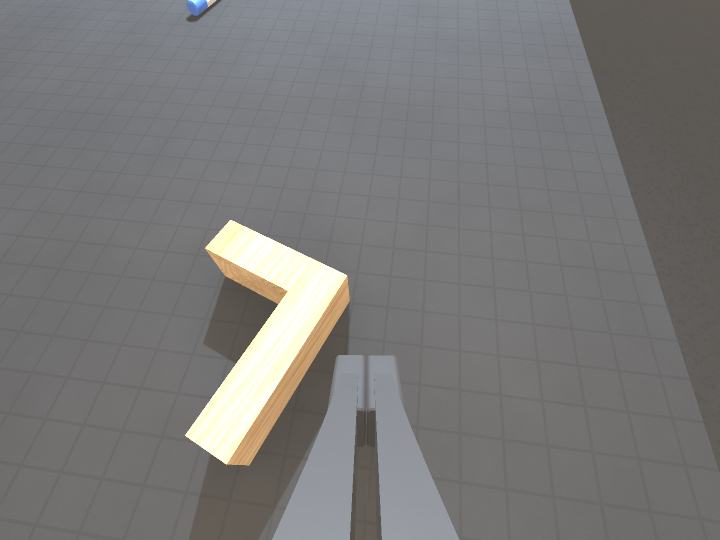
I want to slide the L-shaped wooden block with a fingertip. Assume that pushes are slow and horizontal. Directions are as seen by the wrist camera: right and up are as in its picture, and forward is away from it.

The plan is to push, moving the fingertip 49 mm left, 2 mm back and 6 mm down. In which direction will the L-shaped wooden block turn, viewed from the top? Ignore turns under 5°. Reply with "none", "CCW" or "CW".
CW

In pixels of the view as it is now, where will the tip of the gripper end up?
(232, 388)

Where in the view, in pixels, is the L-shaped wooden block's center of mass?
(275, 321)

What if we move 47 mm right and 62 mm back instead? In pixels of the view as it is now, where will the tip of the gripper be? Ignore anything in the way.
(610, 462)
